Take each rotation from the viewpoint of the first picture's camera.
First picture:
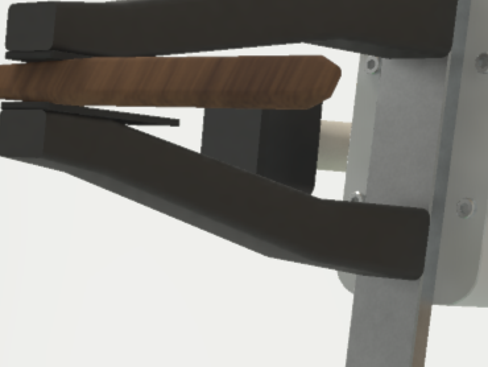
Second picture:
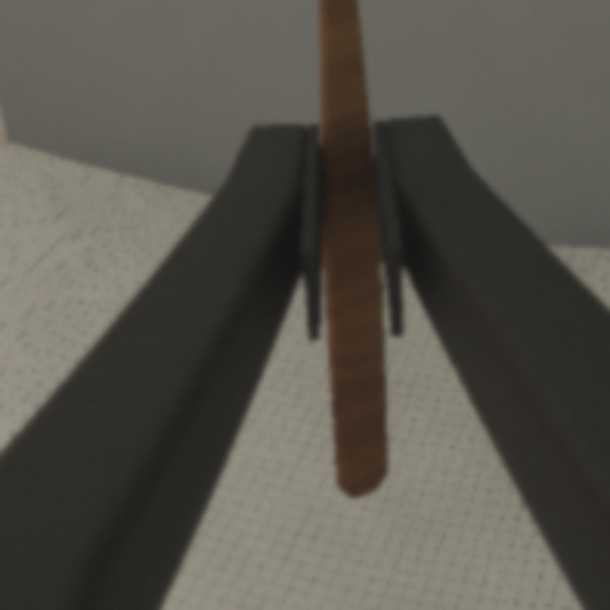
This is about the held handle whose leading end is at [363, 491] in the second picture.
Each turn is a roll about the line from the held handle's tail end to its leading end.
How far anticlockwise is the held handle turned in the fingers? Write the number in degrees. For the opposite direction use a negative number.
-30
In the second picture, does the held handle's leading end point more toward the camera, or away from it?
Away
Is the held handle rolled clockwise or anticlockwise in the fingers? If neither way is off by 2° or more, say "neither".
Clockwise
